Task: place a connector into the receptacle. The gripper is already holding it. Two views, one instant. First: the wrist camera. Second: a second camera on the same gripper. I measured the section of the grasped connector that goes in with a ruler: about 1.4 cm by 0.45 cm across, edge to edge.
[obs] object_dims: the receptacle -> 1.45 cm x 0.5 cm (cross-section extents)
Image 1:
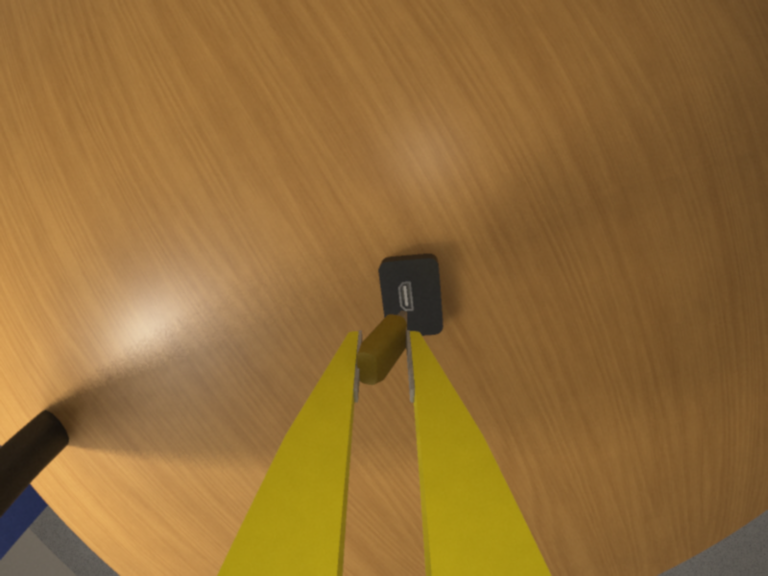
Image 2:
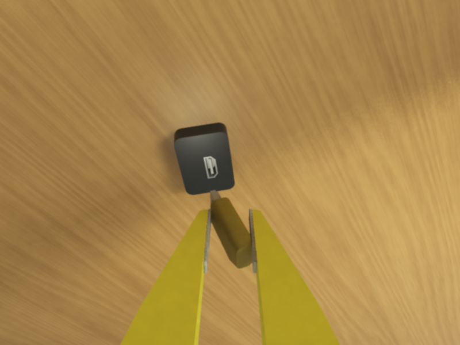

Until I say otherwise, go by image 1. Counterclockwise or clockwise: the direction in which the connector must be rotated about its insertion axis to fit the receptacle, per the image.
counterclockwise

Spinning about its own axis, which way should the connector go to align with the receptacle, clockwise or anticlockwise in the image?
It should go anticlockwise.

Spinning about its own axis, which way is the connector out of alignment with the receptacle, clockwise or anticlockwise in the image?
It's out clockwise.

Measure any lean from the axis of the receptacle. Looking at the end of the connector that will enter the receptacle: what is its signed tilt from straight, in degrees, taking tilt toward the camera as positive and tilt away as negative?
3°

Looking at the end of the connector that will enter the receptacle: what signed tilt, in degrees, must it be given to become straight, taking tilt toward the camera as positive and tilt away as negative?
-3°

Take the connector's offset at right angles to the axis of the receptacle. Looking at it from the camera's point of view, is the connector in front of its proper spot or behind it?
behind

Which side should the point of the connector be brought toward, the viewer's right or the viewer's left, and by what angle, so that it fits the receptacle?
The viewer's left, 15°

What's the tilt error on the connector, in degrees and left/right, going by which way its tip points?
15° right

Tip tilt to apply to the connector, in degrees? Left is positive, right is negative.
+15°
